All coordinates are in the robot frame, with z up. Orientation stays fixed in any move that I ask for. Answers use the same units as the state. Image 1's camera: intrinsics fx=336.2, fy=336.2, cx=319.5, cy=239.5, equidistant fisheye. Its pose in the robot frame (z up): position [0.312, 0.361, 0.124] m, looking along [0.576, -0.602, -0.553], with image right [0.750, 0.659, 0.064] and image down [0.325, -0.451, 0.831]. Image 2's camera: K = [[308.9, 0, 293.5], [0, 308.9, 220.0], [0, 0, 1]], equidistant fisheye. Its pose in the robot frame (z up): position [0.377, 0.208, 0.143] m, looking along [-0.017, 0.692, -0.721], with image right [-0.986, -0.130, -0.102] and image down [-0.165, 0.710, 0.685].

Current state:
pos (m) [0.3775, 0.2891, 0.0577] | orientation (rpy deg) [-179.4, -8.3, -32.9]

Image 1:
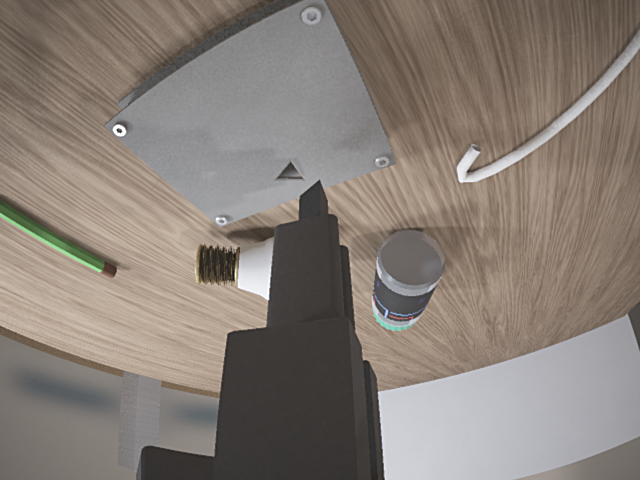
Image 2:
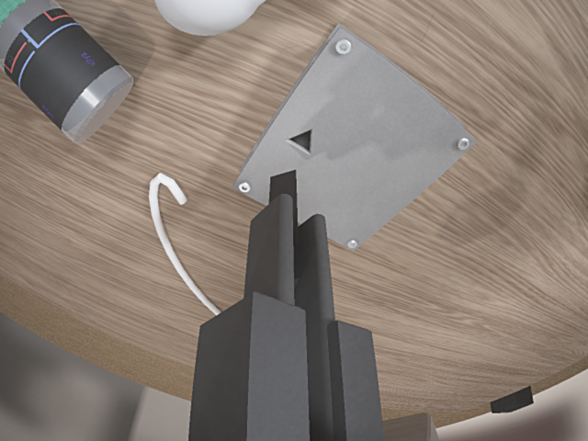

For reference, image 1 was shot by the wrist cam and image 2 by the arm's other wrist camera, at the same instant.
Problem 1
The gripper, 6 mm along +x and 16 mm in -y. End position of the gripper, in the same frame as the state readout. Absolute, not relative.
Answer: [0.3835, 0.2731, 0.0577]
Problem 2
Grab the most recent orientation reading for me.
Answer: [-179.4, -8.3, -32.9]
